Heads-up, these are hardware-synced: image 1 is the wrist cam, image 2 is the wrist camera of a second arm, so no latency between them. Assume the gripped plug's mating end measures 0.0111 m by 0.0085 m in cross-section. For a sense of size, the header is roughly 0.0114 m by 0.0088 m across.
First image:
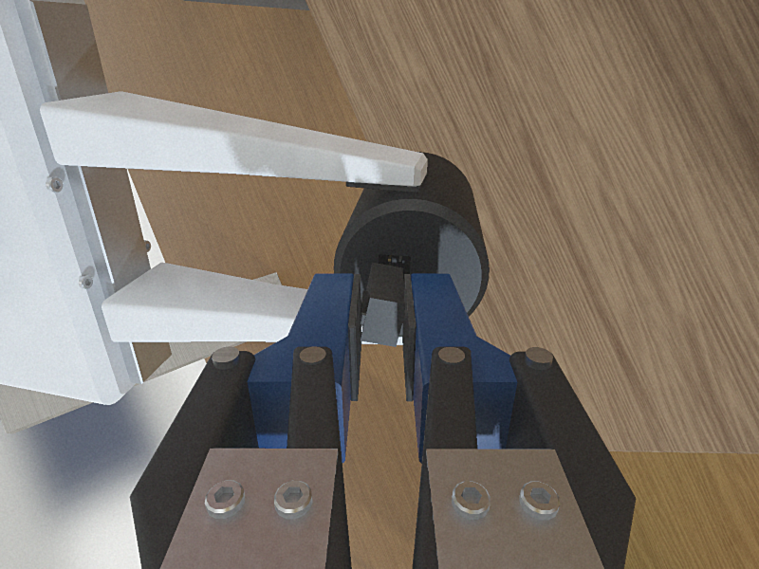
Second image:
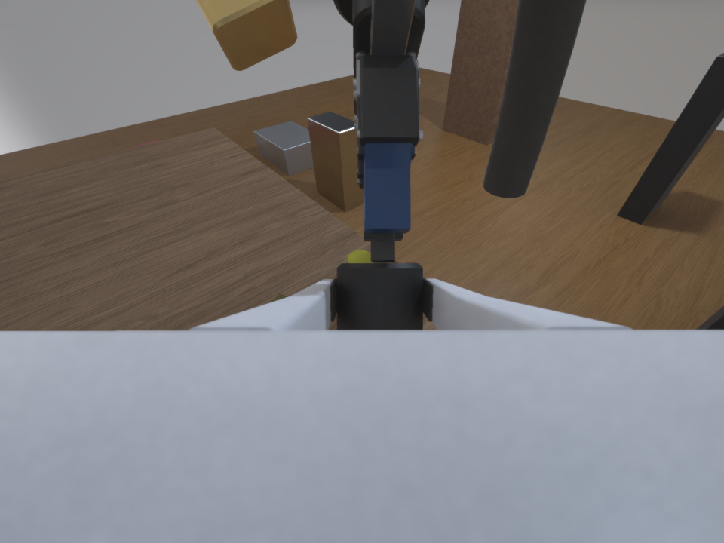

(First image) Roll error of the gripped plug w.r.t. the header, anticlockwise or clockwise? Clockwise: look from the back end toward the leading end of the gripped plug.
clockwise
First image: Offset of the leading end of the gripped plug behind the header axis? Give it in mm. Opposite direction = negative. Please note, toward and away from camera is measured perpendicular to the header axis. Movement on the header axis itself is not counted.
2.8
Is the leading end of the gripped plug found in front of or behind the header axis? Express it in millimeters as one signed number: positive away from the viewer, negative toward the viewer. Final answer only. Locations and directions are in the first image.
2.8
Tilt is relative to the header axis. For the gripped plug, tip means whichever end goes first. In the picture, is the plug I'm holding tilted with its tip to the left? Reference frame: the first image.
Yes
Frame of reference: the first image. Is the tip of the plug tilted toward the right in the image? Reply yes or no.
no
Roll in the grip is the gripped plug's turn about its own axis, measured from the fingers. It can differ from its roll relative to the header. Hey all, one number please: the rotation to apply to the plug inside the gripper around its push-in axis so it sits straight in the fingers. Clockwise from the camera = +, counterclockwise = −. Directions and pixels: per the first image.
-12°
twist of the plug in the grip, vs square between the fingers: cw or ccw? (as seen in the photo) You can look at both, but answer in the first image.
cw
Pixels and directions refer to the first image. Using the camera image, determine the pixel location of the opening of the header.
(393, 273)
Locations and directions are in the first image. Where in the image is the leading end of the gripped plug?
(383, 282)
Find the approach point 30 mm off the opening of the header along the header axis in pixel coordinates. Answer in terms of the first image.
(383, 335)
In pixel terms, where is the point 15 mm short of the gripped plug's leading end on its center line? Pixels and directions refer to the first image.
(383, 310)
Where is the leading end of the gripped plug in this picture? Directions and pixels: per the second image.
(383, 261)
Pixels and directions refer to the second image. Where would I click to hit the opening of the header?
(378, 263)
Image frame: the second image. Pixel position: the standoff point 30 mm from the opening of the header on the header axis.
(377, 202)
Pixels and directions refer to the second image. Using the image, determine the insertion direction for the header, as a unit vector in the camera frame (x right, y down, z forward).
[0.00, 1.00, 0.02]
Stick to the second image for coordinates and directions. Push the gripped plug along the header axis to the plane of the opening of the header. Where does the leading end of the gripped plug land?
(383, 263)
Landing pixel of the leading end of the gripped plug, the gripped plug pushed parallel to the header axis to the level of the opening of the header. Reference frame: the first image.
(383, 280)
